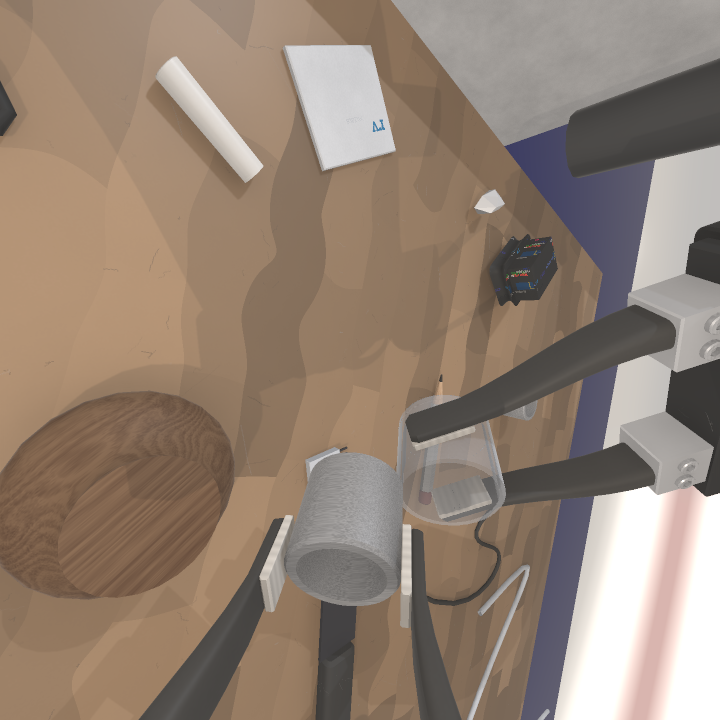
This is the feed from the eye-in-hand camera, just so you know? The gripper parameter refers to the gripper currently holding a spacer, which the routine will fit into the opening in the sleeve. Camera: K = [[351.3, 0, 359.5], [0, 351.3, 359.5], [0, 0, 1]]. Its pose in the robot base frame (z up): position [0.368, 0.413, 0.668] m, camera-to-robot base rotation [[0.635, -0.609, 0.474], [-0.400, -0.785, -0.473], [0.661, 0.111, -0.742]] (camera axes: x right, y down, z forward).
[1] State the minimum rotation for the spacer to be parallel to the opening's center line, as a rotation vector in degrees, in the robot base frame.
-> [2, -2, 3]
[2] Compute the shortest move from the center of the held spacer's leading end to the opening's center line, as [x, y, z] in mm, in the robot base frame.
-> [15.0, -13.0, 20.7]
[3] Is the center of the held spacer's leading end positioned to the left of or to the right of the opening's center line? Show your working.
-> Leading end at [355, 486], opening at [449, 494]
Gap along the axis ≈ 2.1 mm
Pushed straight in, it lands at [356, 481]
Its miss has a component of 93.1 px to the left
Scale that way ≈ 3.26 px/mm
Offset = 93.1 / 3.26 = 28.6 mm
Answer: left
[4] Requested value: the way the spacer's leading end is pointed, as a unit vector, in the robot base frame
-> [0.79, -0.06, -0.61]
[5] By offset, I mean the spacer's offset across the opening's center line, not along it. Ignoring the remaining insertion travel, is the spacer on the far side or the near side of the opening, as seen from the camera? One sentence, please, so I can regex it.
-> It is on the near side.
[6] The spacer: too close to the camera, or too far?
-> Too close
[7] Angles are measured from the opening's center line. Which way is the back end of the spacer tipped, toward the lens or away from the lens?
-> Toward the lens
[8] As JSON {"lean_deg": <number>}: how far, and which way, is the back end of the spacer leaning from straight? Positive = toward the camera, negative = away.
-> {"lean_deg": 4}
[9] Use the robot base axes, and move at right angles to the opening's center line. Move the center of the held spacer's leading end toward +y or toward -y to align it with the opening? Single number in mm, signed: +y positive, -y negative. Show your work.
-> Move to the right ≈ 28.5 mm, along [0.55, -0.36, 0.76]
Move further from the camera ≈ 3.0 mm, along [-0.21, -0.93, -0.29]
y: 28.5 × -0.36 + 3.0 × -0.93 = -13.0 mm
Answer: -13.0
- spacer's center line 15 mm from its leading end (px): [348, 531]
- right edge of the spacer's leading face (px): [402, 490]
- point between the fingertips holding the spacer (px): [347, 534]
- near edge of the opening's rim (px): [454, 463]
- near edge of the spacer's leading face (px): [353, 452]
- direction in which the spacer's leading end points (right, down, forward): [0.12, -0.50, 0.86]
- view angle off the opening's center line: 55°
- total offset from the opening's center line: 28.7 mm
